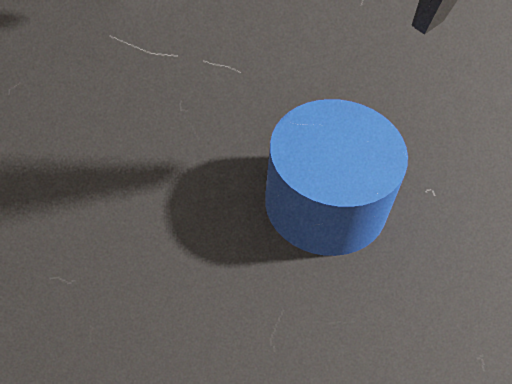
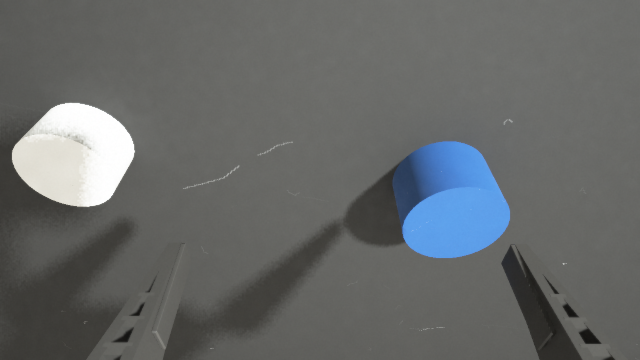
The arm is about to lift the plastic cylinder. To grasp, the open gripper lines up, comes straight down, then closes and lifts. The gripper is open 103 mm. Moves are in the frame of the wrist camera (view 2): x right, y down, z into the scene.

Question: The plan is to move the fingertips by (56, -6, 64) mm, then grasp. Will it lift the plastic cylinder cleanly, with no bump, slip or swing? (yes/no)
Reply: yes

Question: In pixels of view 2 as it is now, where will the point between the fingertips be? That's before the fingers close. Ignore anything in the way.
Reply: (453, 216)
